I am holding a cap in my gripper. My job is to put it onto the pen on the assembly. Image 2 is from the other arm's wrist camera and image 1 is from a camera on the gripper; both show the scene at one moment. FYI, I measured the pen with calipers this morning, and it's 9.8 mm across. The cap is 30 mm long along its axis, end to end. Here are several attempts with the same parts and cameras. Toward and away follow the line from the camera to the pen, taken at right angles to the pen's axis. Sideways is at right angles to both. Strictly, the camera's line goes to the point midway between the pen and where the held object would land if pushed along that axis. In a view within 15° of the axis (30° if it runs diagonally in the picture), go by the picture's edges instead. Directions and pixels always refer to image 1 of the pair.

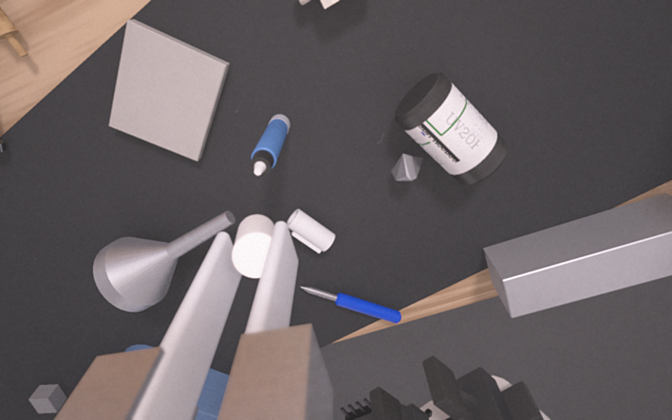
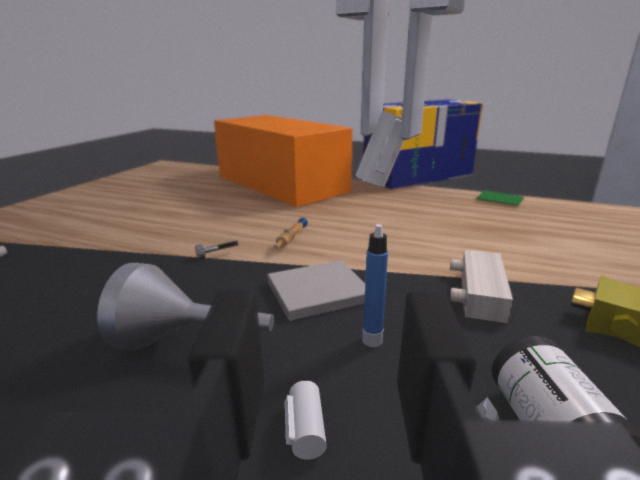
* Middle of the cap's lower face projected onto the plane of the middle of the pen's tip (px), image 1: [268, 200]

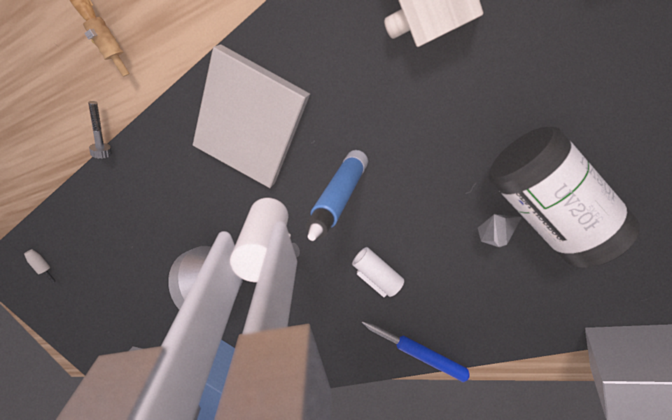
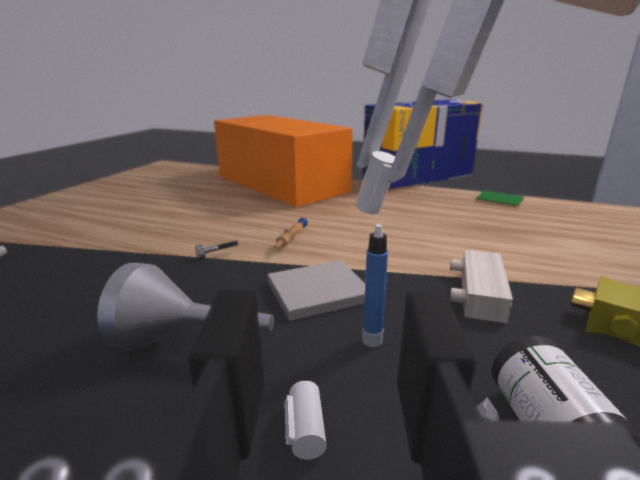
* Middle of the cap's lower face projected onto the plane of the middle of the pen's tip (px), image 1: [273, 210]
